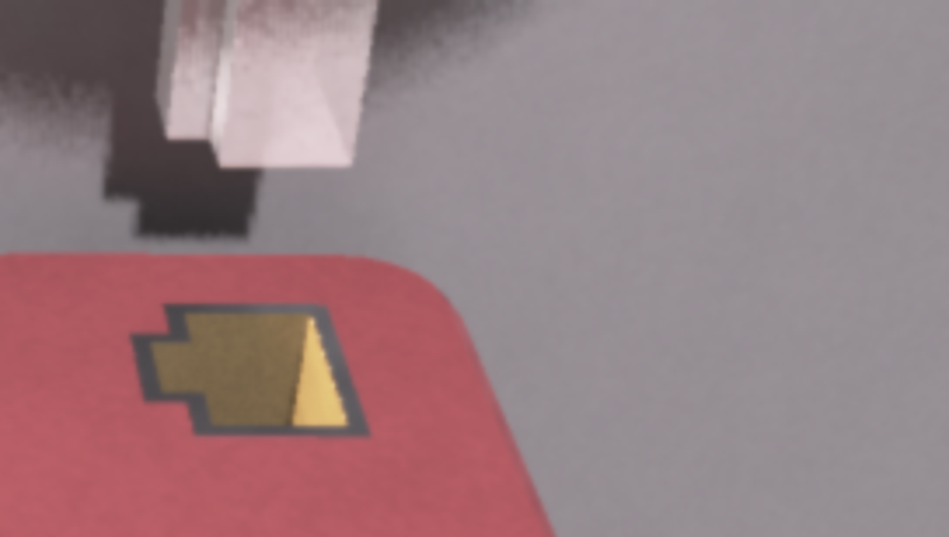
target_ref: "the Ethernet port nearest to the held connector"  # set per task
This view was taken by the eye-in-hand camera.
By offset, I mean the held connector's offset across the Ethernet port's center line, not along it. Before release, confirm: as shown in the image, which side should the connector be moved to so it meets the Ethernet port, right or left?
Right

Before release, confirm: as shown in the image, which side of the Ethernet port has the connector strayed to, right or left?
Left

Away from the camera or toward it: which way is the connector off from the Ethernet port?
away

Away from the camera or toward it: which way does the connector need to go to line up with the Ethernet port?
toward
